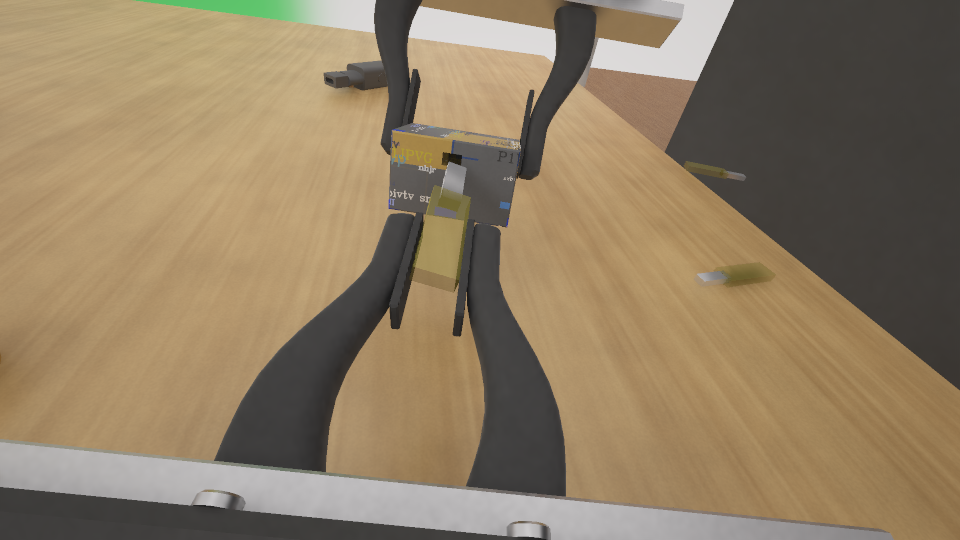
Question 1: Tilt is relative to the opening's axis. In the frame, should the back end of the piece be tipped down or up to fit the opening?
up
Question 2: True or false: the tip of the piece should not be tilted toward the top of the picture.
True
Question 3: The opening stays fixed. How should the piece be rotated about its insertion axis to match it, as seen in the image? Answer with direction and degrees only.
counterclockwise 13.7 degrees
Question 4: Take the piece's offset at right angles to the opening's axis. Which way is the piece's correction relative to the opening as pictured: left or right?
Left
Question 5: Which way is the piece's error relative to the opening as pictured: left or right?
Right
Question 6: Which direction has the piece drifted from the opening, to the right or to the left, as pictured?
It has drifted to the right.
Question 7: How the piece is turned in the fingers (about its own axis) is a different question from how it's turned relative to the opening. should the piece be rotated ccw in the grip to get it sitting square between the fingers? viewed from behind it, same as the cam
yes
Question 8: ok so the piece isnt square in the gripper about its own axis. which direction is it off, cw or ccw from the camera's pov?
cw
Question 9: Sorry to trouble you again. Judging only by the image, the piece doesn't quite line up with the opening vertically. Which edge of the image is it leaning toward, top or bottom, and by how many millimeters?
Bottom, 2.2 mm
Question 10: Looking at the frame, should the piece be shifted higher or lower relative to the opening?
Higher
